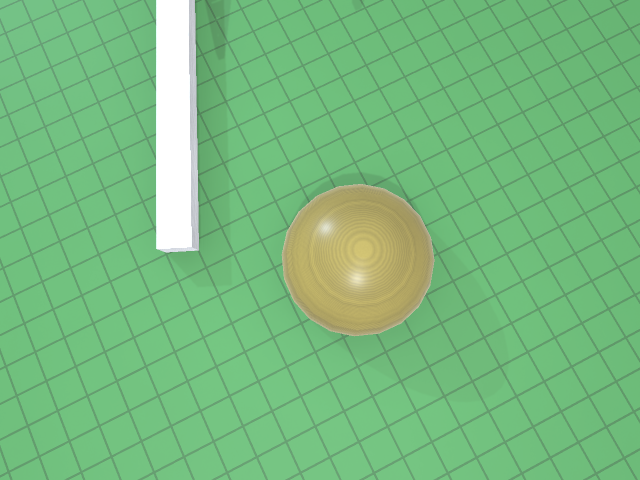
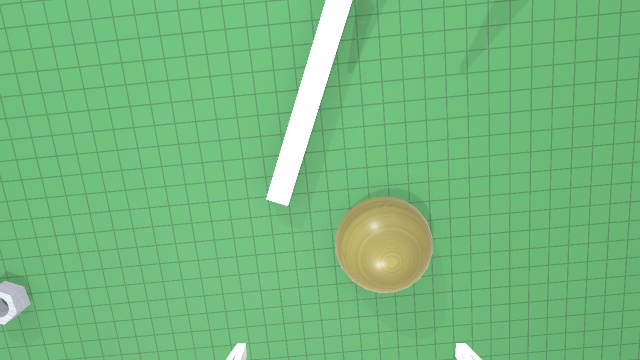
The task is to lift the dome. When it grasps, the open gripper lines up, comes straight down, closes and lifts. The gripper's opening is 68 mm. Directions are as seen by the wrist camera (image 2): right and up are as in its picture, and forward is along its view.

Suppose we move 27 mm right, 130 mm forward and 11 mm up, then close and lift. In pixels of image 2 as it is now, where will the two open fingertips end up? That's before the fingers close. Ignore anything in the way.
(324, 245) and (425, 244)

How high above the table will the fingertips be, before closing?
29 mm

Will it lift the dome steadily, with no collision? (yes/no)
no

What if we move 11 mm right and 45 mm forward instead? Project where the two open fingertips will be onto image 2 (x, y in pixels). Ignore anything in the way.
(290, 303) and (442, 302)

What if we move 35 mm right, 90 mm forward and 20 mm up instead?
(339, 242) and (459, 242)

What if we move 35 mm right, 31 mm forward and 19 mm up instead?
(347, 269) and (513, 268)
